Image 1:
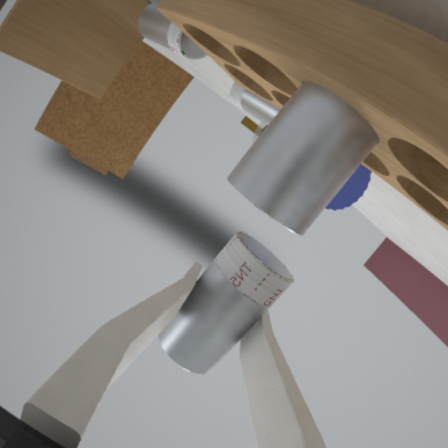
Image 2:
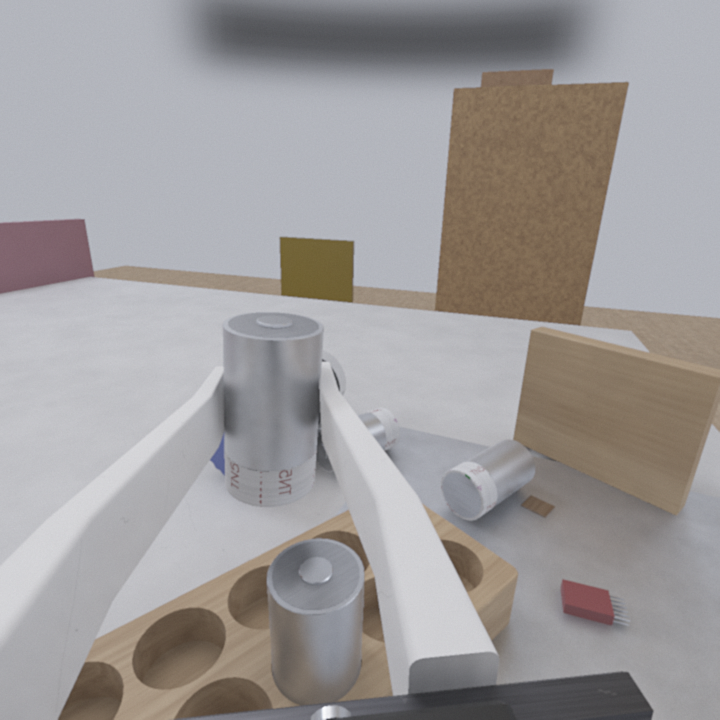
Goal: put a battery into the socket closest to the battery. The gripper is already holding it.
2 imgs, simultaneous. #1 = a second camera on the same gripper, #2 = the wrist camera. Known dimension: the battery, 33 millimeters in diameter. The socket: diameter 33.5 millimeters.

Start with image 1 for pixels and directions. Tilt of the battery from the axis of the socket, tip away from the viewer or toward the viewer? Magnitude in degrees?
1 deg away

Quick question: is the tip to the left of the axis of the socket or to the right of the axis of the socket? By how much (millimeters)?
3.1 mm left

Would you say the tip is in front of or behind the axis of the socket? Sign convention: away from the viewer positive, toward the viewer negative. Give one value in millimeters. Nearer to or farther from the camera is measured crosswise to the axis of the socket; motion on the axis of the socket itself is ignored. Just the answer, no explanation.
-5.0

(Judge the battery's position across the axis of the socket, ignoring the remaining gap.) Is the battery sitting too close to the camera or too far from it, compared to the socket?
Too close

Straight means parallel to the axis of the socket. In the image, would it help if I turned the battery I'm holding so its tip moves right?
No

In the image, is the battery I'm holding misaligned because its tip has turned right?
Yes

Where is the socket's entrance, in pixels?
[359, 151]

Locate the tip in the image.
[266, 255]

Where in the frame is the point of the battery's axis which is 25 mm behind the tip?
[230, 296]

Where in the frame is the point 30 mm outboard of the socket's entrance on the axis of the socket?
[316, 203]

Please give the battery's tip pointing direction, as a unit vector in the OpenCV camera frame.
[0.66, -0.72, -0.20]

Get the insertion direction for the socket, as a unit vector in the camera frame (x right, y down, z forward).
[0.62, -0.76, -0.22]

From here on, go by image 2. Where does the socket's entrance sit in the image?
[267, 594]

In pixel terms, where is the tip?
[270, 479]

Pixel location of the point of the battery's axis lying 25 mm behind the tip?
[272, 420]

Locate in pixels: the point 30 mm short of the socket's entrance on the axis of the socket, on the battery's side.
[264, 538]

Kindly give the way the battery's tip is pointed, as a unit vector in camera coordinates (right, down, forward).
[-0.09, 0.94, 0.34]

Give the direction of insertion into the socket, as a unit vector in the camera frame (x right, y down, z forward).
[-0.03, 0.94, 0.34]

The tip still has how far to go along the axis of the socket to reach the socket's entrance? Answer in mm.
61.3 mm

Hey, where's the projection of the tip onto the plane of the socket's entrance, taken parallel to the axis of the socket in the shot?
[276, 602]

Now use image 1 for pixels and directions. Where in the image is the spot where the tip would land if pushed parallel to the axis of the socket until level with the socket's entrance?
[354, 145]
